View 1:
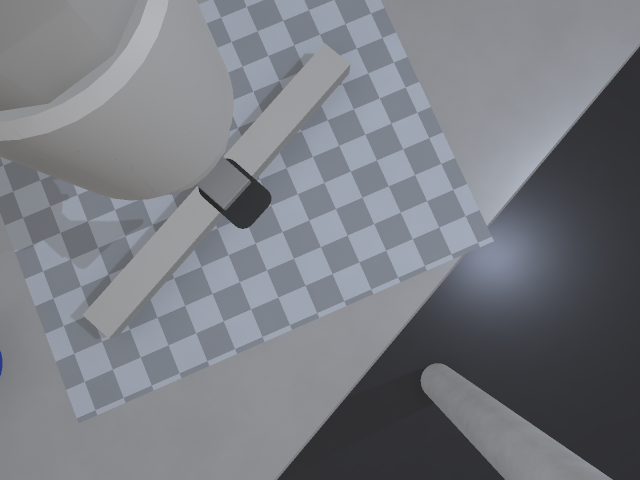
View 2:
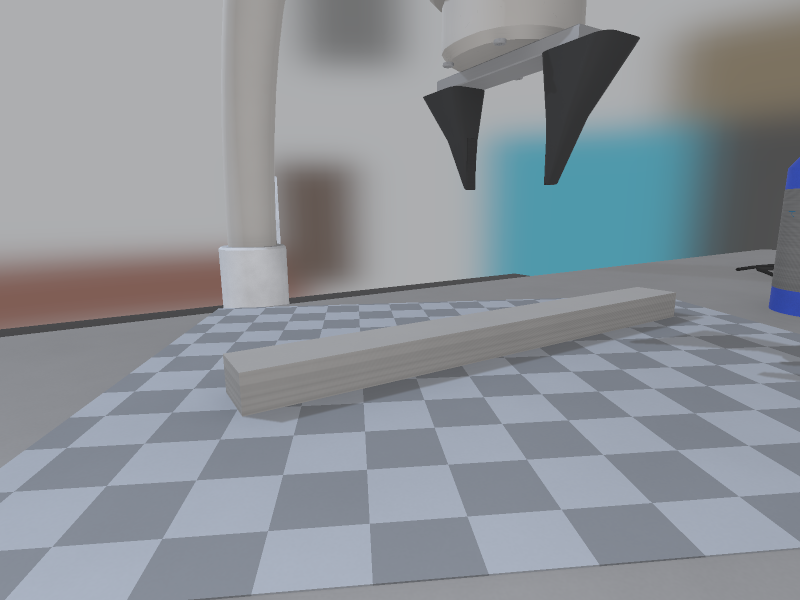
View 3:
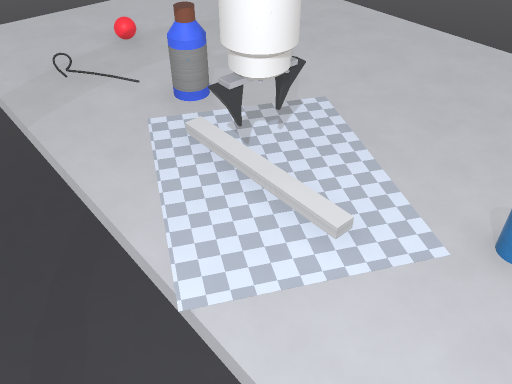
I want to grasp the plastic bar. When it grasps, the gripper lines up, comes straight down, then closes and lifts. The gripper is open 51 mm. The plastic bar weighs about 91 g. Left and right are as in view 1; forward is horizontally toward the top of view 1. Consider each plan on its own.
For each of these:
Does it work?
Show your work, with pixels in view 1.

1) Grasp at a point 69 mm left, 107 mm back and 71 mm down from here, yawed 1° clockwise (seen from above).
Open fingertips: [101, 309] and [151, 358]
Their height above the table: 6 mm
Way in: a finger hits the plastic bar at [91, 313].
Answer: No.

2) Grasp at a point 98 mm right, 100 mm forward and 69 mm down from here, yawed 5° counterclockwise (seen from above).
Open fingertips: [329, 38] and [383, 76]
Their height above the table: 8 mm
Way in: clear.
Between the pads: nothing. They close 6 mm to the side of it.
Answer: No.

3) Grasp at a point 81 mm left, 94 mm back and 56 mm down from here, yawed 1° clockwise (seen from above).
Open fingertips: [73, 293] and [125, 344]
Their height above the table: 21 mm
Way in: clear.
Between the pads: nothing. They close 6 mm short of it.
Answer: No.

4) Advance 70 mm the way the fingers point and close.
Open fingertips: [199, 165] and [250, 210]
Their height above the table: 7 mm
Way in: clear.
The fingers overlap it by 8 mm from their tips.
Width at the pads: 24 mm
Once gripped, the pads press on it head-on.
Weight: about 91 g
Center of mass: [222, 188], 1 mm horizontally from the middle of where it's gripped
The pads can hold that.
Answer: Yes.

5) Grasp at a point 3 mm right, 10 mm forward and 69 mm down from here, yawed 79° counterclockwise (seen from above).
Open fingertips: [200, 195] and [256, 153]
Their height above the table: 8 mm
Way in: a finger hits the plastic bar at [253, 147].
Answer: No.
